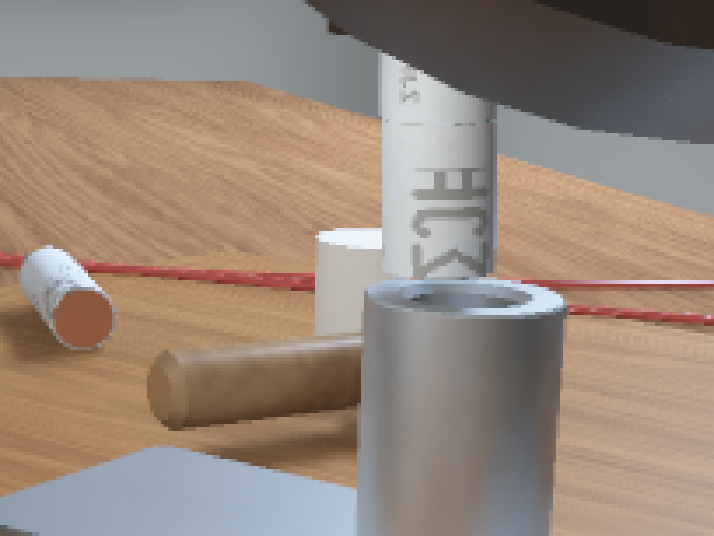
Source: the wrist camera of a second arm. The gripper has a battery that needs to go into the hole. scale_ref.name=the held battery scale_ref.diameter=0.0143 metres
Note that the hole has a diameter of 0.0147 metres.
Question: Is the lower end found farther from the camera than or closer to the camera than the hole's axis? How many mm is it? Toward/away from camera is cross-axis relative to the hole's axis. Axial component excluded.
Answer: Can't tell exactly from this view: somewhere between 9.0 mm closer and 1.0 mm farther. A closer look or another angle would help.
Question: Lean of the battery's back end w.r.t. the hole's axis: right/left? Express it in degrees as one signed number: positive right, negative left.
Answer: -3
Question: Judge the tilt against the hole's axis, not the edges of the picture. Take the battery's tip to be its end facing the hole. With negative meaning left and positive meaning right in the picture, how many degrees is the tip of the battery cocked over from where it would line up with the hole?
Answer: 3°
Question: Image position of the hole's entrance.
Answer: (465,294)
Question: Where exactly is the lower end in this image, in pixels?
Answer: (439,272)
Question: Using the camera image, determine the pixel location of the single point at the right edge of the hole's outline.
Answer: (523,297)
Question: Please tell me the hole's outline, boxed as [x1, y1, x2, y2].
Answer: [408, 283, 523, 306]
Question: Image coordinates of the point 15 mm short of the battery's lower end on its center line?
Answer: (438,151)
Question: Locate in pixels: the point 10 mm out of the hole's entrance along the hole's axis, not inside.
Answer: (470,215)
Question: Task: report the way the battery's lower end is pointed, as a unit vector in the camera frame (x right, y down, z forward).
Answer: [0.00, 0.96, 0.27]
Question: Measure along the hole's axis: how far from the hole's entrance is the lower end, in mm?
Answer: 2.7 mm
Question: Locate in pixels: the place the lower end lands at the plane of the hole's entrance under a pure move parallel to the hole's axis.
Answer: (438,293)
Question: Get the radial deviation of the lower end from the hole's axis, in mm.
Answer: 3.5
